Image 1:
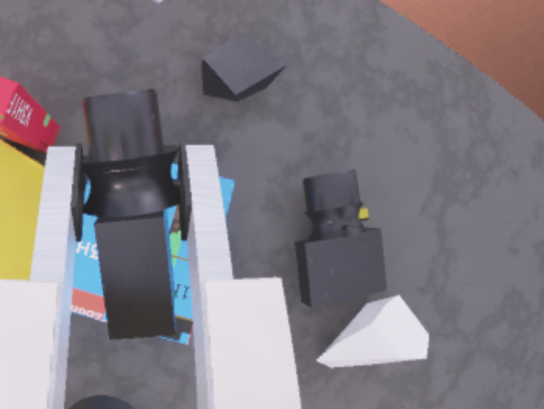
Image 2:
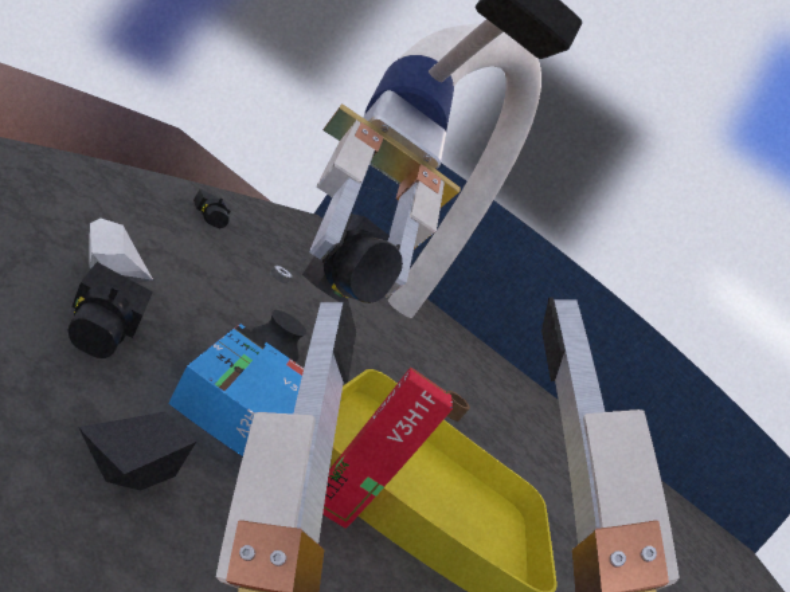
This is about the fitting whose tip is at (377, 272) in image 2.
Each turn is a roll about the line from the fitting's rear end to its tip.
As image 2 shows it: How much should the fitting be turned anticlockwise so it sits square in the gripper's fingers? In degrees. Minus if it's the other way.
4

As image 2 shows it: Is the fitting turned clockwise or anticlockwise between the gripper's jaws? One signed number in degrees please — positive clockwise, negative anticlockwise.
4

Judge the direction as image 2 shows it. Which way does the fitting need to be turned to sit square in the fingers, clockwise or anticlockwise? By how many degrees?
Anticlockwise, 4 degrees
